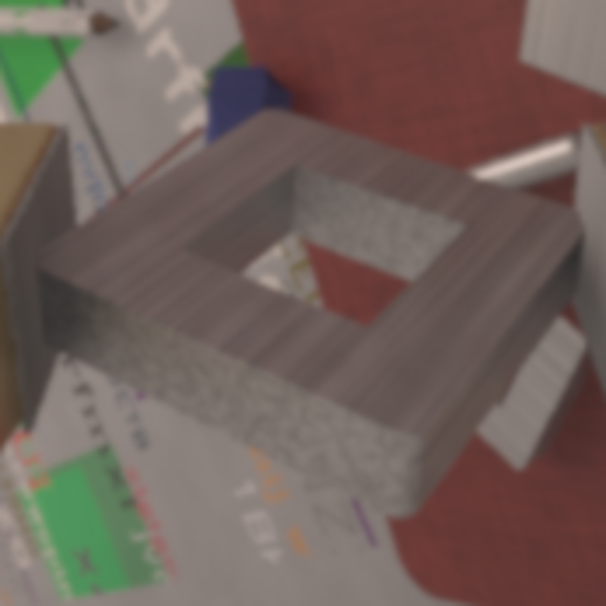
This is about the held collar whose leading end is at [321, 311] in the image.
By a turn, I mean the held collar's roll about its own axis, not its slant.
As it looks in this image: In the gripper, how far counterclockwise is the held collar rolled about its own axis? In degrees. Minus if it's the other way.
-31

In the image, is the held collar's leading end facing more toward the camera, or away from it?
away

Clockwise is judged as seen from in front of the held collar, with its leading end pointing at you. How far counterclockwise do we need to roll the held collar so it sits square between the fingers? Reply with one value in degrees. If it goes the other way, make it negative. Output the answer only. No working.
-31

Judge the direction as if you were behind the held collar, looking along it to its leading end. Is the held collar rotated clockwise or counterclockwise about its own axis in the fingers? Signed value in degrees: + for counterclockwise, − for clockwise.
-31

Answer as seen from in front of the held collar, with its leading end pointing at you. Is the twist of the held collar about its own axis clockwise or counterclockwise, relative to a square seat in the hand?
counterclockwise
